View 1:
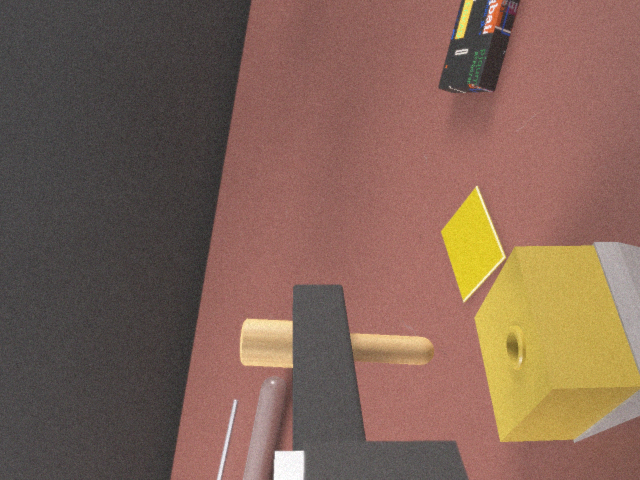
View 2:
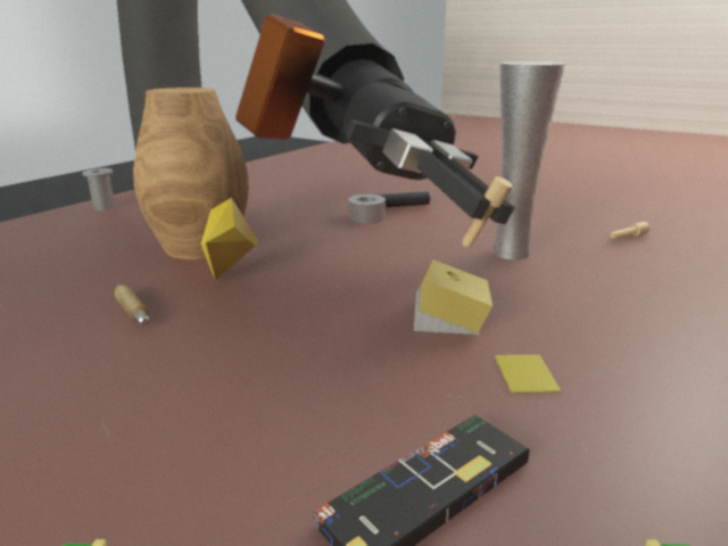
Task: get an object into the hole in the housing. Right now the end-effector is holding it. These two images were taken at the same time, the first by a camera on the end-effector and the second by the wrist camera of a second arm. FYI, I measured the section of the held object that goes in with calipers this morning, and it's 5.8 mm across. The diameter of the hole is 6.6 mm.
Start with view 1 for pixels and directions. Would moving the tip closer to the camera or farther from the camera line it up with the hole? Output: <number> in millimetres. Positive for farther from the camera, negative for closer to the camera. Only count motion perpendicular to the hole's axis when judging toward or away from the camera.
1
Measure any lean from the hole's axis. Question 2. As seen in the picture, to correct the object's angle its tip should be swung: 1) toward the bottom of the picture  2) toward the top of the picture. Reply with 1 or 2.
2
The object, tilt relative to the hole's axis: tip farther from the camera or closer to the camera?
Closer
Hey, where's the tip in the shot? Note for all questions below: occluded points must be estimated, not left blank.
(433, 351)
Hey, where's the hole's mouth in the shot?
(512, 347)
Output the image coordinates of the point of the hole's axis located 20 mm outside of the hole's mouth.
(419, 349)
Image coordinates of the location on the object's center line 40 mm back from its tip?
(244, 341)
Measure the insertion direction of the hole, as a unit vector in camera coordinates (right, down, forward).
[1.00, -0.01, 0.08]
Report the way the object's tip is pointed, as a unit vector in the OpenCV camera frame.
[1.00, 0.04, -0.04]
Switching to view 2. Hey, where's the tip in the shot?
(465, 246)
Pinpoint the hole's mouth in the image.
(452, 274)
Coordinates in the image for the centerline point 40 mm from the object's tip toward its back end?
(503, 182)
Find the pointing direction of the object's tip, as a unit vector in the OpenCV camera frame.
[-0.39, 0.77, 0.51]
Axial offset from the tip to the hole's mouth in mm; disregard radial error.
17 mm
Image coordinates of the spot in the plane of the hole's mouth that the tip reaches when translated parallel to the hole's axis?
(451, 273)
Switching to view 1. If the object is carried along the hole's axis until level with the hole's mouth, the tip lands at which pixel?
(513, 349)
